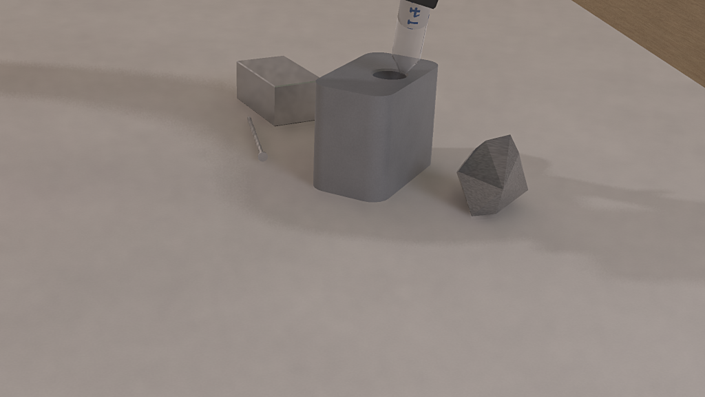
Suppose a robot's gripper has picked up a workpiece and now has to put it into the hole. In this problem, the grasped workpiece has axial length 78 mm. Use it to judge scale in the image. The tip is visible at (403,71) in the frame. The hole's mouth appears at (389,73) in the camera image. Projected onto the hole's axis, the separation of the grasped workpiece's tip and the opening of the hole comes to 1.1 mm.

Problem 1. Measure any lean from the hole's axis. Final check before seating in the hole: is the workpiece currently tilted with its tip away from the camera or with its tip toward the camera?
It is tilted with its tip 33° away from the camera.

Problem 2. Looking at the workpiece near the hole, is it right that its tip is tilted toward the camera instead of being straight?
No

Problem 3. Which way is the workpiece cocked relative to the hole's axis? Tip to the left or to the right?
left

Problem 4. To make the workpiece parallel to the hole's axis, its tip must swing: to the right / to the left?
right

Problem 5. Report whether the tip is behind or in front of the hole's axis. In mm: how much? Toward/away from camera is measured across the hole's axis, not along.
1.4 mm behind

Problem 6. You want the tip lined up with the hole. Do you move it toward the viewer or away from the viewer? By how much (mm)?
1.4 mm toward
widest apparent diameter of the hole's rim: 34 px
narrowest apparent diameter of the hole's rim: 10 px
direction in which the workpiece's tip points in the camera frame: [-0.08, 0.54, 0.84]
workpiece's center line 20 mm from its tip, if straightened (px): (405,32)
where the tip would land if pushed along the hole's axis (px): (402,73)
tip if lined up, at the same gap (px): (389,71)
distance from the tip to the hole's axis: 6.7 mm
